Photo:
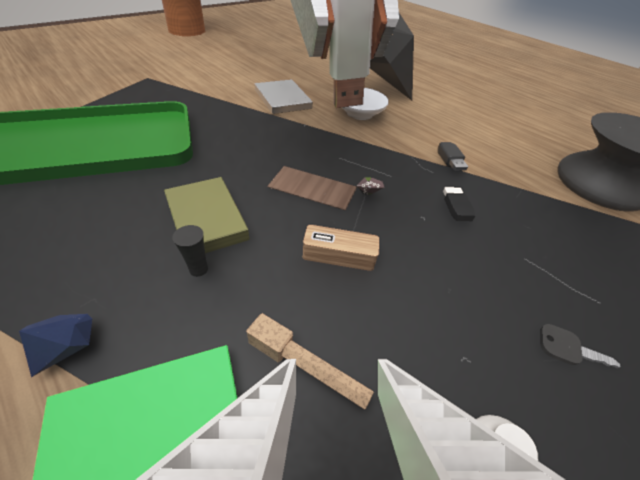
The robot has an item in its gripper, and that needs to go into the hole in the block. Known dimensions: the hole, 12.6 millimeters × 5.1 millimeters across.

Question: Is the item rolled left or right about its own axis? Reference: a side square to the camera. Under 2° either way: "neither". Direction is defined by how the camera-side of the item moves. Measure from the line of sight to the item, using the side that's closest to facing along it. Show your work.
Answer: Across its tip, its midline runs from [334, 106] to [361, 103]
Square to the camera, that would run from [334, 104] to [362, 104]
So it's rolled about 16° right
Final answer: right

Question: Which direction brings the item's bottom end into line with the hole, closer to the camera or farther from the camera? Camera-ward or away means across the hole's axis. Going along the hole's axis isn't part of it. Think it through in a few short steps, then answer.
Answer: Tip at [348, 104], hole at [323, 237]
Gap along the axis ≈ 89.6 mm
Pushed straight in, it lands at [329, 245]
Its miss has a component of 7.9 px closer to the camera
Scale that way ≈ 1.15 px/mm
Offset = 7.9 / 1.15 = 6.9 mm
Final answer: farther

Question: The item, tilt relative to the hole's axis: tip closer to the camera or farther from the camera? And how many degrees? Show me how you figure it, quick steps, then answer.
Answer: If it were straight, the item would be seen about 66° from end-on
It's seen about 66° from end-on
Its top leans 66 - 66 = 0°
Final answer: 0°

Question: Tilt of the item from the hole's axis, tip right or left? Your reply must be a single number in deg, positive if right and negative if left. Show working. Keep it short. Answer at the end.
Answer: Tip at [348, 104]
30 mm back along its center line: [350, 22]
If it were straight, that would be at [359, 23]
The difference has a component of 8.7 px left
At about 2.77 px/mm, that's 8.7 / 2.77 = 3.1 mm
Its top leans asin(3.1 / 30) = 6° that way, so its tip points right
Final answer: +6

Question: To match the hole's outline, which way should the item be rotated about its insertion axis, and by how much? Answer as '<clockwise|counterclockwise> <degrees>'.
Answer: clockwise 21

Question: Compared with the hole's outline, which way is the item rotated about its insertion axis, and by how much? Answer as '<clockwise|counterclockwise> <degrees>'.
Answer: counterclockwise 21

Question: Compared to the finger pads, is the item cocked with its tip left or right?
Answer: right
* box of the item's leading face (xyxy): [333, 100, 363, 108]
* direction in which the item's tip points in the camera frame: [0.03, 0.69, 0.72]
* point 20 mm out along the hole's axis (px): [325, 213]
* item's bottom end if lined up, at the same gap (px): [339, 96]
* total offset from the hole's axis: 8.1 mm
